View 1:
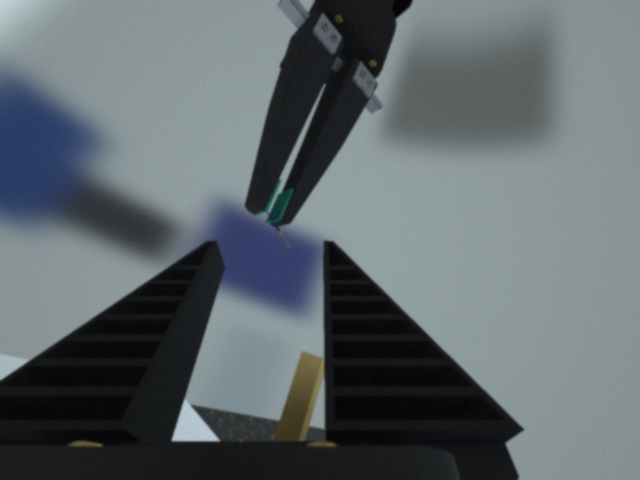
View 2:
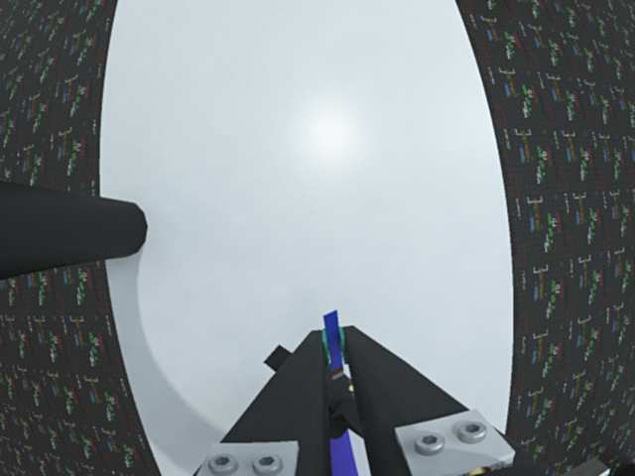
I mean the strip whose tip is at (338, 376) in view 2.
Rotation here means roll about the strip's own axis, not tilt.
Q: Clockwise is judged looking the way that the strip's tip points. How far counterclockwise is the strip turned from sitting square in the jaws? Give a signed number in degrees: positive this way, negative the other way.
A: 23
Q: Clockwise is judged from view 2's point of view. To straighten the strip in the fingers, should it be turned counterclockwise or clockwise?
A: clockwise
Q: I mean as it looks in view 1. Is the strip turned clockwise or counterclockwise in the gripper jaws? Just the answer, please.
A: clockwise
